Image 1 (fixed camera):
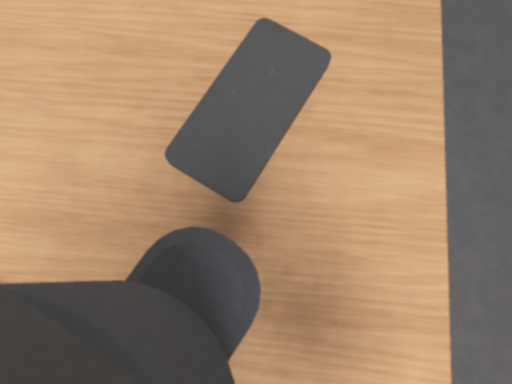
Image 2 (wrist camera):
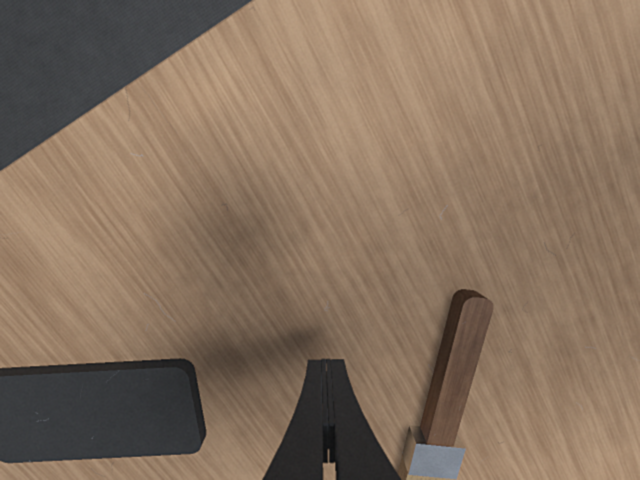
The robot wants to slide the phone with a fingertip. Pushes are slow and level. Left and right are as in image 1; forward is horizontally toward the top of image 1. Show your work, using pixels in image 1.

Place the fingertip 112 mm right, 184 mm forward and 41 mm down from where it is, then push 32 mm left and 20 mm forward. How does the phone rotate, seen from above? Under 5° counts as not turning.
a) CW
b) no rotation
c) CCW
Center of mass: (250, 105)
Path: (348, 81) to (305, 58)
Looking along the push, its line passes 57 mm right of the center of mass.
Pushing on the right turns it counterclockwise.
Answer: c
